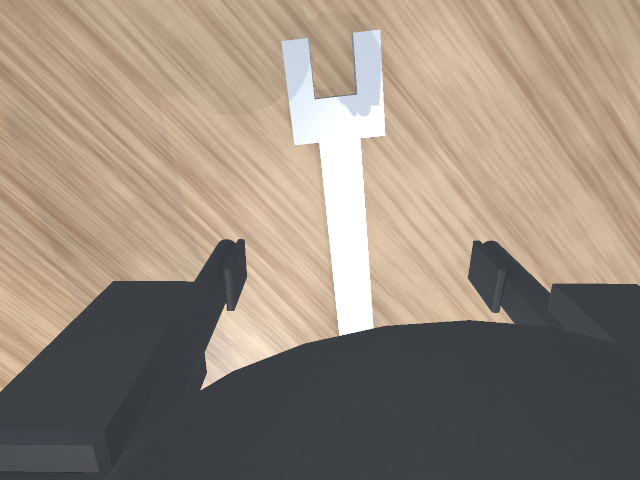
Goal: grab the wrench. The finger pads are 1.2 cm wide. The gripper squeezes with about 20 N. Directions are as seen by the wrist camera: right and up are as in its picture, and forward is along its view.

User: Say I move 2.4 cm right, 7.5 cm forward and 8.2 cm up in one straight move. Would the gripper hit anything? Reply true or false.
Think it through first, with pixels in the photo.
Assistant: Path of the gripper's tip: (357, 258) to (396, 72)
Height above the table: 13.3 cm to 3.3 cm
Nothing is in the way.
Answer: false

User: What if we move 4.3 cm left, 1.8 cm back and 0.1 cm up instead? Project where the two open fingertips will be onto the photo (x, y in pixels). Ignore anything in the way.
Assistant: (54, 257) and (316, 258)

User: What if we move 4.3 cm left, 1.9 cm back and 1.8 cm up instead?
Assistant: (49, 187) and (316, 188)

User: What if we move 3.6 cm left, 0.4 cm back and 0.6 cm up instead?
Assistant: (109, 236) and (341, 237)

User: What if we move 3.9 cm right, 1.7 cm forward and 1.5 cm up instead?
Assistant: (375, 210) and (571, 211)

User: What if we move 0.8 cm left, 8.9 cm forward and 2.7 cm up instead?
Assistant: (262, 196) and (389, 196)

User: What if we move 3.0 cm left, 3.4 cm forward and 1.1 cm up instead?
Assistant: (180, 223) and (354, 224)

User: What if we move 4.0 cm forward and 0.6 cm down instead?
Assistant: (264, 268) and (431, 269)
